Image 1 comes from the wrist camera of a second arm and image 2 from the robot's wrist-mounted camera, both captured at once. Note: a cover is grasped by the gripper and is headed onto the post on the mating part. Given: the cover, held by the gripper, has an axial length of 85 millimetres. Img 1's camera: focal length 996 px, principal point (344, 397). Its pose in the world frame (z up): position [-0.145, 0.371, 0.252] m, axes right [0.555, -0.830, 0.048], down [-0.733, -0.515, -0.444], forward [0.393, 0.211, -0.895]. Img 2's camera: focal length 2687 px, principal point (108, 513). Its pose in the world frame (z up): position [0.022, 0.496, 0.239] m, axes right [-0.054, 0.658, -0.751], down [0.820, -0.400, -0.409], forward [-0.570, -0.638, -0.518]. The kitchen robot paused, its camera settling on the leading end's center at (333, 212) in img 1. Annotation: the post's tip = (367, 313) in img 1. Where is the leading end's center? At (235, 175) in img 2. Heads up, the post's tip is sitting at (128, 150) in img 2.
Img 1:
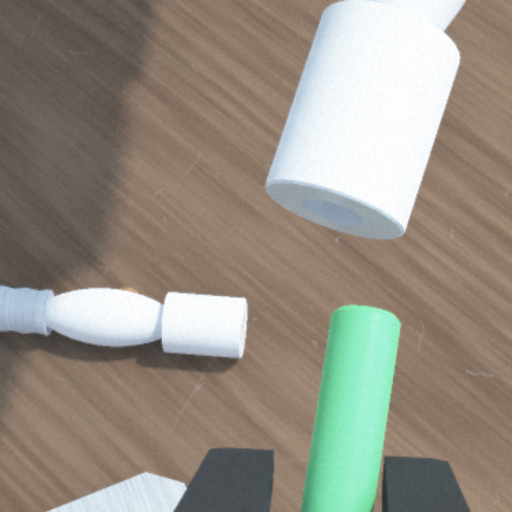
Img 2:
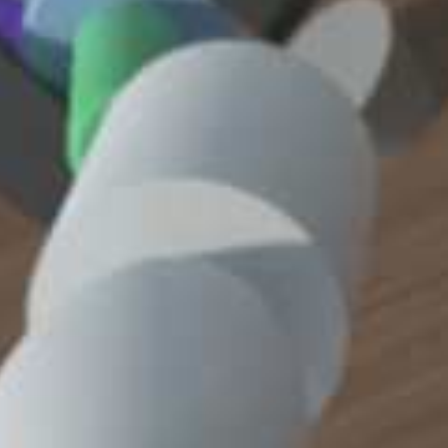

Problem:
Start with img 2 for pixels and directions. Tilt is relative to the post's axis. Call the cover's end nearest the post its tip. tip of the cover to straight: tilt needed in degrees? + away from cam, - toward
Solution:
+4°
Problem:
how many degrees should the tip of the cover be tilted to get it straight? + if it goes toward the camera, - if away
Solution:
-4°
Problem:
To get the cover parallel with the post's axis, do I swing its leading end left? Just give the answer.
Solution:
Yes
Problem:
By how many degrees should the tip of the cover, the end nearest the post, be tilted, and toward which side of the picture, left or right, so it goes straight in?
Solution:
9° to the left
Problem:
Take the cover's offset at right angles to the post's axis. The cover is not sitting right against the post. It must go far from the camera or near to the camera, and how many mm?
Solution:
Far from the camera, by 1.7 mm.
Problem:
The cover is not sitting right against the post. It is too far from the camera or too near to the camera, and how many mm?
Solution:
Too near to the camera, by 1.7 mm.
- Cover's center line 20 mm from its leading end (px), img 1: (386, 52)
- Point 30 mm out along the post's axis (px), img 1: (405, 59)
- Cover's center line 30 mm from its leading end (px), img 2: (162, 402)
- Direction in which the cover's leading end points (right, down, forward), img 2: [0.16, -0.48, 0.86]
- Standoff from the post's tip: 12.1 mm
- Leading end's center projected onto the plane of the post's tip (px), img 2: (228, 117)
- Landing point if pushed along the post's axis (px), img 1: (317, 313)
